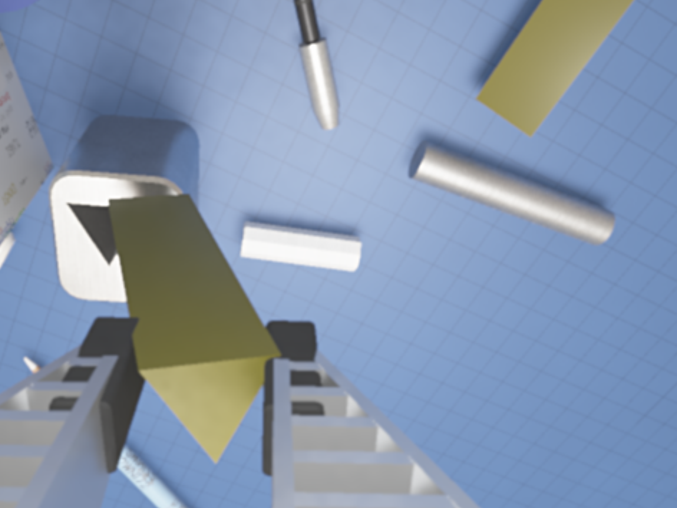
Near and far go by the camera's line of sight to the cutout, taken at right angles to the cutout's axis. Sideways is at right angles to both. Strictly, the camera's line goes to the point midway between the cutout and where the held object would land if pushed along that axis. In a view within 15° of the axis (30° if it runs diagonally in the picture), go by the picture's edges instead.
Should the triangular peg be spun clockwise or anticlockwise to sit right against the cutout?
clockwise

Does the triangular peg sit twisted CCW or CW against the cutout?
It sits twisted 4° CCW.

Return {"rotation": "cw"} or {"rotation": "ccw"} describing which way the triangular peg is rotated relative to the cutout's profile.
{"rotation": "ccw"}

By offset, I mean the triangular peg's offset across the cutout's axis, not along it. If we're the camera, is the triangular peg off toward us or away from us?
toward us

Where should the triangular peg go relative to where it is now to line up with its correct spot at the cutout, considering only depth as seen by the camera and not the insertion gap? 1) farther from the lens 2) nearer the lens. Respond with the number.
1

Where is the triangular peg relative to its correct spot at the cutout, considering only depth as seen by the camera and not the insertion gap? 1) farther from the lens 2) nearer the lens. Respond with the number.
2

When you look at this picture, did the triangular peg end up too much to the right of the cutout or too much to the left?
right

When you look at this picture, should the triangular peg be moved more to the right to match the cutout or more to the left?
left

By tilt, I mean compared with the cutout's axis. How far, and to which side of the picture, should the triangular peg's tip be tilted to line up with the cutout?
9° to the right

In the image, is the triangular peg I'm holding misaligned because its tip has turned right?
No

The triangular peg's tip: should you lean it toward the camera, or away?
toward

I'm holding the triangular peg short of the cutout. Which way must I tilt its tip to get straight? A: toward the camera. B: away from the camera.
A

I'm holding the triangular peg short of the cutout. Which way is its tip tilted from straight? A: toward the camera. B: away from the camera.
B
